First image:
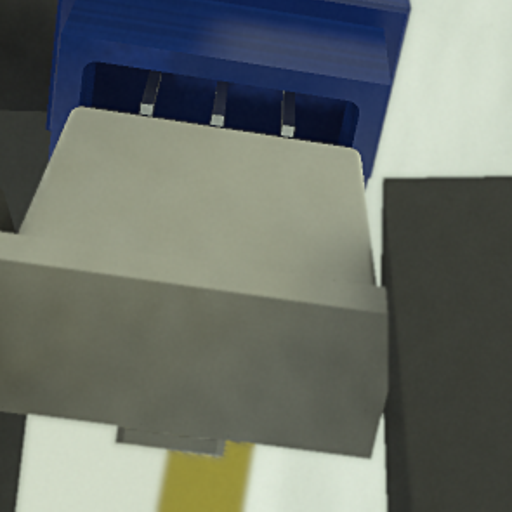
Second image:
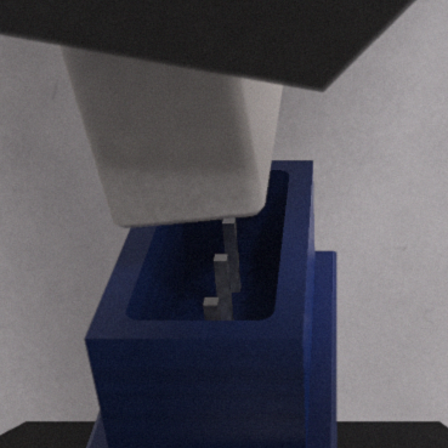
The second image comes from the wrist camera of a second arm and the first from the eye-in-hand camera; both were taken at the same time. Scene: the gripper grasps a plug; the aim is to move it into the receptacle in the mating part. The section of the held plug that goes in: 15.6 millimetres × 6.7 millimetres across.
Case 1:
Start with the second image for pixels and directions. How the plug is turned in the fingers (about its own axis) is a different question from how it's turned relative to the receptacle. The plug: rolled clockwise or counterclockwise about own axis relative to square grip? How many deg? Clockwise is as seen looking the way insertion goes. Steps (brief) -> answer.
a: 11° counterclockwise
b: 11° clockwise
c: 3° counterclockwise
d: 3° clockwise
Across its leading end, its midline runs from [145, 156] to [275, 142]
Square in the fingers, that would run from [144, 161] to [275, 137]
So it's rolled about 11° clockwise
=> b

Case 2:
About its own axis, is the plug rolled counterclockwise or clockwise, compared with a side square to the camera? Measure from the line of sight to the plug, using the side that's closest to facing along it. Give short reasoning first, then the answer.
Across its leading end, its midline runs from [145, 156] to [275, 142]
Square to the camera, that would run from [144, 161] to [275, 137]
So it's rolled about 12° clockwise
=> clockwise

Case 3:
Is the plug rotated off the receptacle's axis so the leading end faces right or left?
right
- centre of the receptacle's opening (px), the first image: [215, 133]
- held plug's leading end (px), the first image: [209, 181]
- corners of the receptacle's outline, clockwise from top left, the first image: [83, 59], [362, 102], [339, 203], [72, 163]
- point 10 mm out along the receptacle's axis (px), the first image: [200, 237]
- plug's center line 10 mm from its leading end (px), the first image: [195, 281]
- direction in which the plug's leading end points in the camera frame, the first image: [-0.03, -0.33, 0.95]
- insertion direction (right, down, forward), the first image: [-0.01, -0.43, 0.90]
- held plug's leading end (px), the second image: [210, 149]
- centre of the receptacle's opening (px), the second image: [218, 234]
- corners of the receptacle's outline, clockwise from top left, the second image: [177, 169], [290, 169], [273, 320], [122, 320]
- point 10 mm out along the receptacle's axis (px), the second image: [200, 49]
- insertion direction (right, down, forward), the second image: [0.00, 0.82, 0.57]
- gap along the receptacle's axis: 4.9 mm
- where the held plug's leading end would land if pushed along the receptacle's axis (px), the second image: [218, 233]
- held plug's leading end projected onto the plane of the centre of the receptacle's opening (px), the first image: [216, 133]

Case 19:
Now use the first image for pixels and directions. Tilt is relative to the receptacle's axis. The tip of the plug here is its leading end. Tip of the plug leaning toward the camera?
No

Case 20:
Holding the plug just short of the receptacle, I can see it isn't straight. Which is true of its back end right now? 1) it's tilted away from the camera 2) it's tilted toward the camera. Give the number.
2

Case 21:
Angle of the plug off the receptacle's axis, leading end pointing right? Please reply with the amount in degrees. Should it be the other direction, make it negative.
0

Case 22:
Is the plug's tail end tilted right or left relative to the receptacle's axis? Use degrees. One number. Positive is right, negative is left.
0
